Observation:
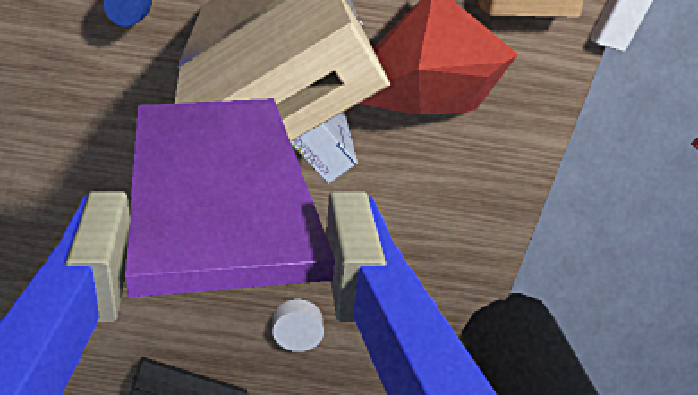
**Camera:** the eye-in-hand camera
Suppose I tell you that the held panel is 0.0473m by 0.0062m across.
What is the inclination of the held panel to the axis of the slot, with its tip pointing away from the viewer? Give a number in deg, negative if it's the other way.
3.1
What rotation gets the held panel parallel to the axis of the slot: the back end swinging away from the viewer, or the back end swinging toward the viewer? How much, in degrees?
away, 3.1°
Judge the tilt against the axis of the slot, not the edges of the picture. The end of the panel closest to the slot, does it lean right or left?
It leans left.
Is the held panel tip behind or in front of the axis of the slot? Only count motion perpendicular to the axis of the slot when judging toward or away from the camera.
in front
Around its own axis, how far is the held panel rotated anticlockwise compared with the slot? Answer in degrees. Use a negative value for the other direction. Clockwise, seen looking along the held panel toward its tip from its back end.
-33.7
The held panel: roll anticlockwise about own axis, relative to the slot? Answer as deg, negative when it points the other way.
-33.7
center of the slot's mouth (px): (282,111)
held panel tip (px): (207,109)
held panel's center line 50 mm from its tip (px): (218,183)
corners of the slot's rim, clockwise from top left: (223,136), (334,71), (343,85), (233,149)
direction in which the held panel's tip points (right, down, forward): [-0.11, -0.43, 0.89]
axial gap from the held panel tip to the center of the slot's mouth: 8.5 mm
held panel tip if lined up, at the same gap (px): (284,123)
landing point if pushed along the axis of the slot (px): (207,98)
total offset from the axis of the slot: 27.9 mm
